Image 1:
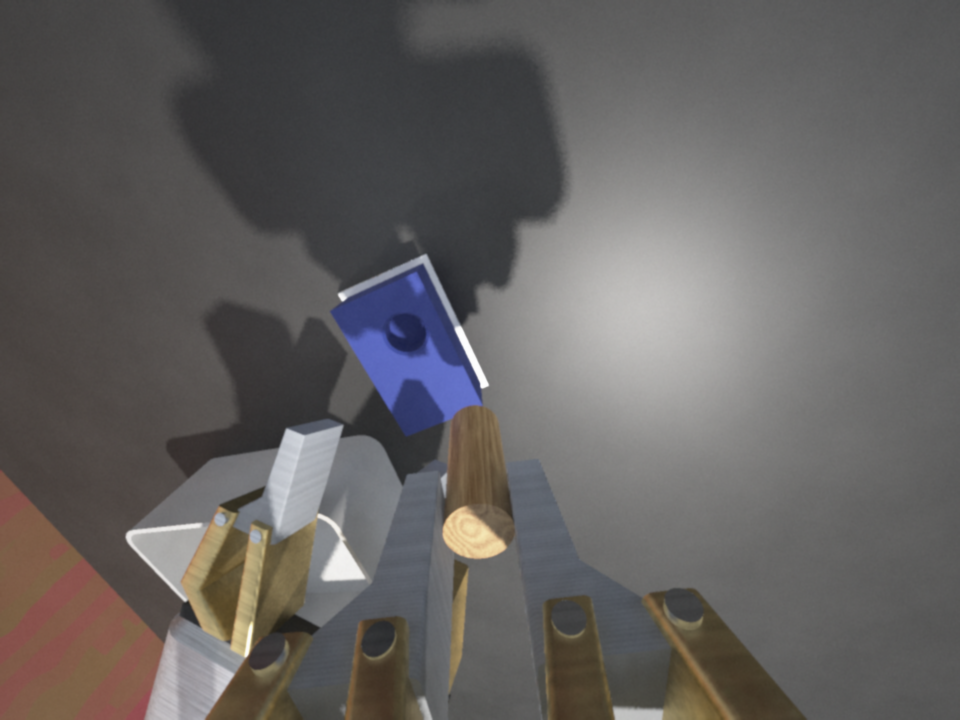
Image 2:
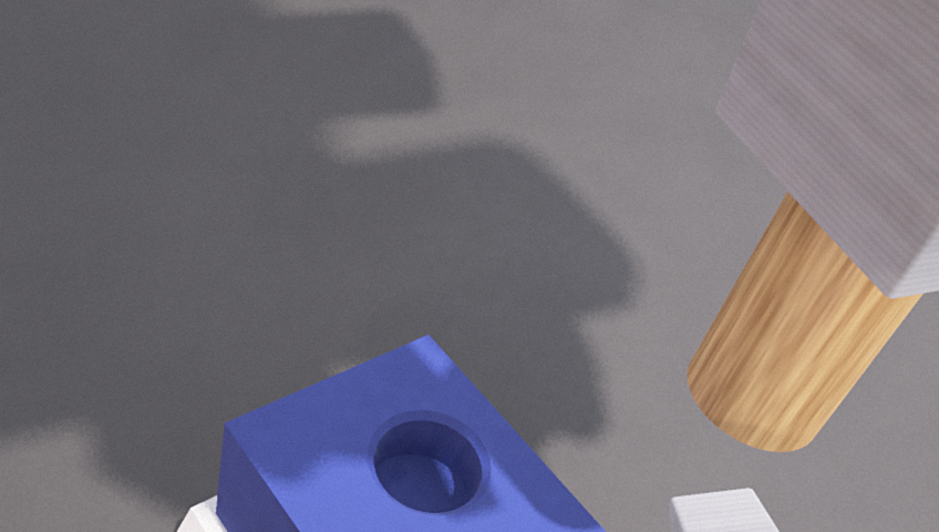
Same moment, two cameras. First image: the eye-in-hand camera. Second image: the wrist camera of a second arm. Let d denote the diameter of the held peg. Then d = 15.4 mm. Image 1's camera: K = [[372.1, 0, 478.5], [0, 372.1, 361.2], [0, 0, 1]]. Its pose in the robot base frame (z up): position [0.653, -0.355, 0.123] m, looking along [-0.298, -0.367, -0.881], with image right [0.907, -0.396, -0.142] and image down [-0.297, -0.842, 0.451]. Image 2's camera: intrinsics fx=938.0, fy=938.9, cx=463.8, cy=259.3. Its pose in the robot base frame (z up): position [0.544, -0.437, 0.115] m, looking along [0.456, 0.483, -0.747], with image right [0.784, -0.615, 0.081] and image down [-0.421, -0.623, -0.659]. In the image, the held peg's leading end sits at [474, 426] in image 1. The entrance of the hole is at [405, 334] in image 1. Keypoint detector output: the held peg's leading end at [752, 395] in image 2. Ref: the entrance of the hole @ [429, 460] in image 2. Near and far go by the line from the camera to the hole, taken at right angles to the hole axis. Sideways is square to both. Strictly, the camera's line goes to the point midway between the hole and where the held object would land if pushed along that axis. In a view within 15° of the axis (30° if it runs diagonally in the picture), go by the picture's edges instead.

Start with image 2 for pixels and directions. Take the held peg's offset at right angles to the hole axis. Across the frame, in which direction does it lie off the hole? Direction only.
right

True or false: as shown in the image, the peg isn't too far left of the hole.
True

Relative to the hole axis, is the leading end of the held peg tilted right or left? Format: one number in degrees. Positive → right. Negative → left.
0

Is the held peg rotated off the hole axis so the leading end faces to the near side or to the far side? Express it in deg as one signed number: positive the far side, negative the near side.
-1
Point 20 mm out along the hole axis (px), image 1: [396, 353]
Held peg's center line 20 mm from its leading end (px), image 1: [476, 466]
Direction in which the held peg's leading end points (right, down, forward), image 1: [-0.03, -0.38, 0.93]
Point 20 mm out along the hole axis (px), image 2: [462, 367]
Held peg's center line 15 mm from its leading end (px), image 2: [815, 300]
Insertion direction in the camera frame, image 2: [-0.23, 0.73, 0.65]
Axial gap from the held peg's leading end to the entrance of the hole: 35 mm
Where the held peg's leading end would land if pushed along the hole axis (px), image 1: [472, 378]

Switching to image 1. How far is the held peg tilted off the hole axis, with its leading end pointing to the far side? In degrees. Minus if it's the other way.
1
